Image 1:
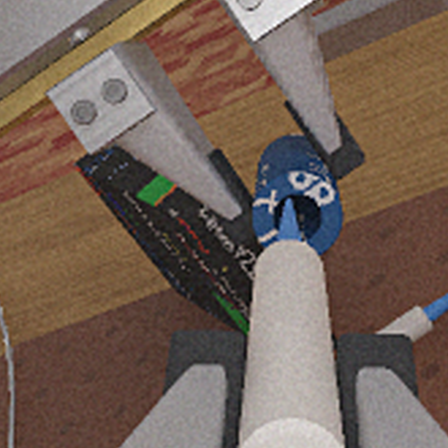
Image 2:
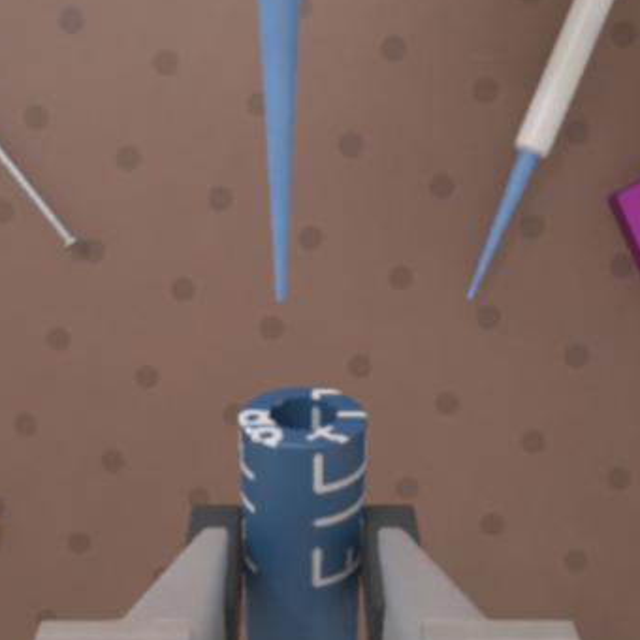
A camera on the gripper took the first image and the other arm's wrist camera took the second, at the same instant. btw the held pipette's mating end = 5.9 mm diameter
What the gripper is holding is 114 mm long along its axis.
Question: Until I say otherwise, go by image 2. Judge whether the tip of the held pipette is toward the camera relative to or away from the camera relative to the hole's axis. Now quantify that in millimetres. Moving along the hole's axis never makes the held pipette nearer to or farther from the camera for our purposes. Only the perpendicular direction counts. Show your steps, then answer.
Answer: Image 2: tip at (281, 298), hole at (303, 413)
Image 1: tip at (288, 201), hole at (297, 217)
Let g be the gap along the axis, d the offset away from image 2's camera, and s the offset to the right in image 2
s ≈ -3.1 mm
In image 2 it looks 14.8 mm out along the axis: 0.88 g + 0.47 d + 0.01 s = 14.8
In image 1 it looks -3.2 mm out along the axis: 0.23 g + 0.82 d + 0.51 s = -3.2
Solving: g = 21.1 mm, d = -7.9 mm
Answer: toward, 7.9 mm
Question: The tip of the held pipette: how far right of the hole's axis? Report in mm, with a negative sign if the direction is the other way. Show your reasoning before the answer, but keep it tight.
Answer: Tip at (281, 298), hole at (303, 413)
Gap along the axis ≈ 21.0 mm
Pushed straight in, it lands at (282, 439)
Its miss has a component of 21.1 px left
Scale that way ≈ 6.88 px/mm
Offset = 21.1 / 6.88 = 3.1 mm
Answer: -3.1
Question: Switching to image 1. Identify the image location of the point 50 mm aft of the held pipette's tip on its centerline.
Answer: (289, 276)
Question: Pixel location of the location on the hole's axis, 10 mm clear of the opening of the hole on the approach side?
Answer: (297, 229)
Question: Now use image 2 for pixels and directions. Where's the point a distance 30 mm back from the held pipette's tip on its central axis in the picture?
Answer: (279, 50)
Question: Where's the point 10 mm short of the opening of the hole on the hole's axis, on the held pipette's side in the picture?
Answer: (303, 352)
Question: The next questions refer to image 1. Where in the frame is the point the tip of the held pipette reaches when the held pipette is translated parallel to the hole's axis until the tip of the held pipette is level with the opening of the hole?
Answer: (288, 179)
